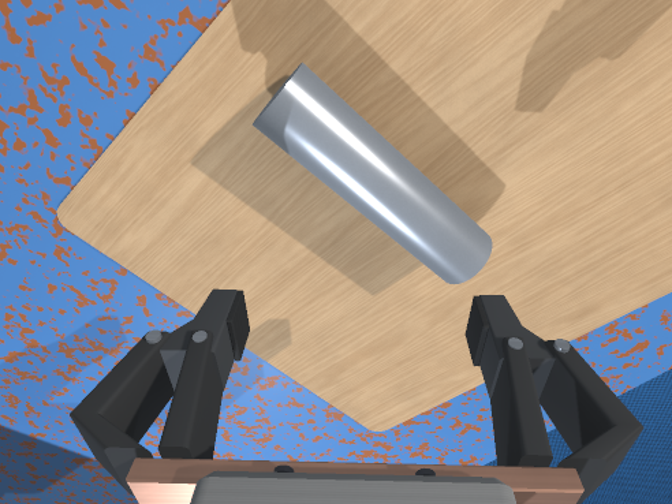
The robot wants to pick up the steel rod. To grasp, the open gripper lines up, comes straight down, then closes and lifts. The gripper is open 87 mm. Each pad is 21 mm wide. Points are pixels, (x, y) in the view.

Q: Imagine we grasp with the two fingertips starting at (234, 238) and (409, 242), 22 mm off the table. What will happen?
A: A finger hits the steel rod on the way in.
